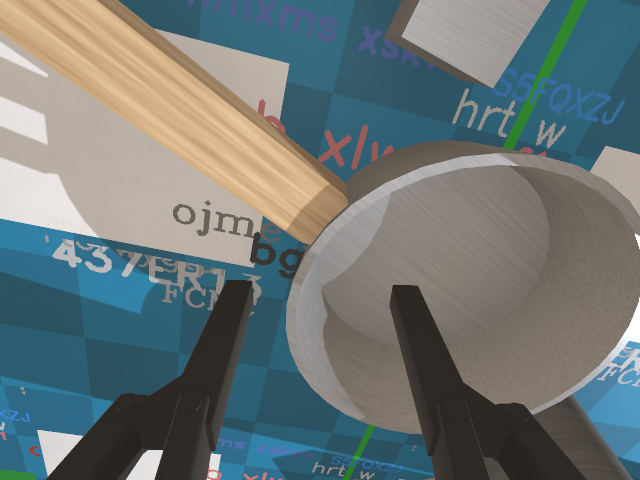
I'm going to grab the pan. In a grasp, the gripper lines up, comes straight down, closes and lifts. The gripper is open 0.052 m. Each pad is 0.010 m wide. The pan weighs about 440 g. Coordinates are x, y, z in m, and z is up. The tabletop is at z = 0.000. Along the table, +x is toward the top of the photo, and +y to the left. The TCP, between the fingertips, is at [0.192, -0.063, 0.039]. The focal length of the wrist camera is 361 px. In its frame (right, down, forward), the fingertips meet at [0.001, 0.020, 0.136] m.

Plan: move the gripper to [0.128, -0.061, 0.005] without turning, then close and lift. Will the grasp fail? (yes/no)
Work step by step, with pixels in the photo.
Open fingertips: [269, 348] and [364, 351]
Their height above the table: 0.005 m
Way in: a finger hits the pan at [374, 424].
Answer: yes

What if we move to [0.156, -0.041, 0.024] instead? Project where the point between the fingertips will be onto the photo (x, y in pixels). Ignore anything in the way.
[273, 334]

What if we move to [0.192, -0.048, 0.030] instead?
[284, 280]
